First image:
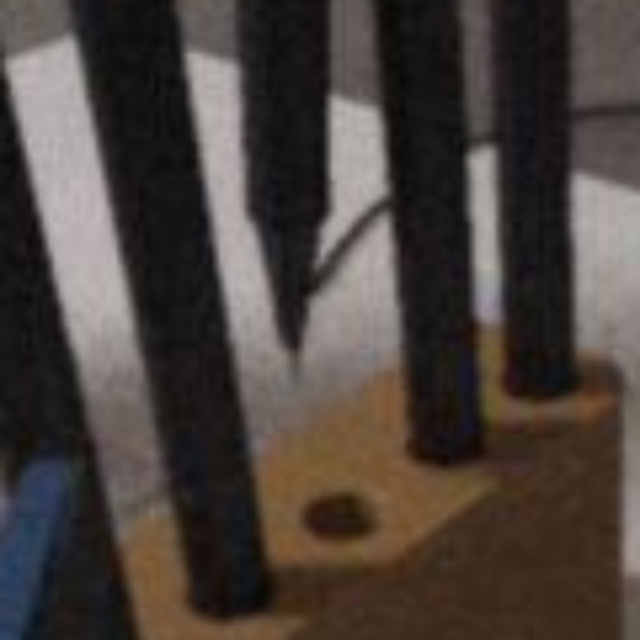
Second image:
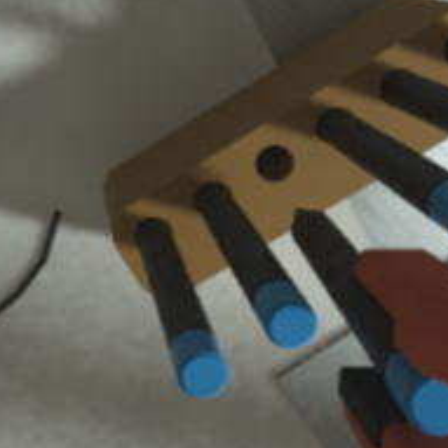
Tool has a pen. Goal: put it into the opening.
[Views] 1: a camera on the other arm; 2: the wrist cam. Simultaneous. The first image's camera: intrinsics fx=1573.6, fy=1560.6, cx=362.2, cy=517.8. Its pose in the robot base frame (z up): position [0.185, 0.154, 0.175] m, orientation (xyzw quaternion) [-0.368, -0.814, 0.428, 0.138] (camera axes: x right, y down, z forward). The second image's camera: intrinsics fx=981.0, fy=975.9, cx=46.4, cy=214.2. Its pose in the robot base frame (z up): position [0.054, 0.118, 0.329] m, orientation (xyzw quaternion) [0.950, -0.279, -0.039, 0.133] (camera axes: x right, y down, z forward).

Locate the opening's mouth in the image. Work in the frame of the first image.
(344, 514)
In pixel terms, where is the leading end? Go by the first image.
(293, 385)
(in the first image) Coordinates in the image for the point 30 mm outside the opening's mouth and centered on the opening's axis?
(320, 316)
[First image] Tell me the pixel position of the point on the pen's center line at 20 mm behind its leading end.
(289, 249)
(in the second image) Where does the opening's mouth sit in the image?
(274, 163)
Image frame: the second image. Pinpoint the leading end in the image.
(296, 208)
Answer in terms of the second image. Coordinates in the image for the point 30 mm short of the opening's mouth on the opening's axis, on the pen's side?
(299, 189)
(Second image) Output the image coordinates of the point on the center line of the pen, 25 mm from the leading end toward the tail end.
(312, 230)
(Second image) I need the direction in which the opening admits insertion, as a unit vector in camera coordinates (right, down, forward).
[0.00, -0.28, 0.96]
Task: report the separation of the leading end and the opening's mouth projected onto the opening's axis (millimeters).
15.5
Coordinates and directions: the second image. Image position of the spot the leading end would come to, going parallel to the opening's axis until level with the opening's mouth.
(283, 194)
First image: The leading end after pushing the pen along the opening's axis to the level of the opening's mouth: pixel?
(306, 481)
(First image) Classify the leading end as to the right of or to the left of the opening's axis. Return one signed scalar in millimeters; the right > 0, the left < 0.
-4.4
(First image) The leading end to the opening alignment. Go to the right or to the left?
right
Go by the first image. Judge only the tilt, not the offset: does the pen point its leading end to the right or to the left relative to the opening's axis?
left
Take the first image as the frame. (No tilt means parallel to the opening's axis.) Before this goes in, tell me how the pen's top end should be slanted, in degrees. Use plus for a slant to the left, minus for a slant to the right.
+5°
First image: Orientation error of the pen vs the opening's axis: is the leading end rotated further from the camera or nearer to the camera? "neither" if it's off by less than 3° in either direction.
neither
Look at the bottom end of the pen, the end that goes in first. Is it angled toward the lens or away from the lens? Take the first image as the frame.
away
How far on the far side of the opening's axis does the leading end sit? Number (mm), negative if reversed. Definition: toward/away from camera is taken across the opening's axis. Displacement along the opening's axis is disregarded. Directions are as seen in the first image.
8.7
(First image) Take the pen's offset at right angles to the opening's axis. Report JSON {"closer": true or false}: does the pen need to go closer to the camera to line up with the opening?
{"closer": true}
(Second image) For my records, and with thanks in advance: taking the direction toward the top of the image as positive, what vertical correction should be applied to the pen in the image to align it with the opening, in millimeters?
+9.2 mm
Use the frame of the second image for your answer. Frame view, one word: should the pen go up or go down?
up
